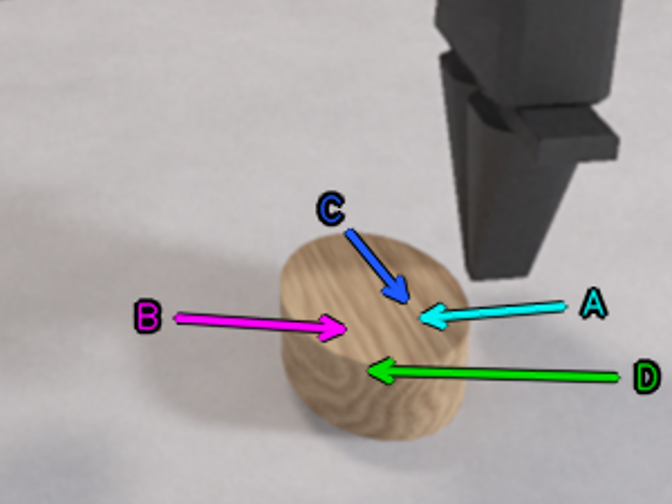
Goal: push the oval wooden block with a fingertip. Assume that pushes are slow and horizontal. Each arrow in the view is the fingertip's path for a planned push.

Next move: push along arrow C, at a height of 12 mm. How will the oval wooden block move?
It slides, and turns clockwise by about 10° (seen from above).
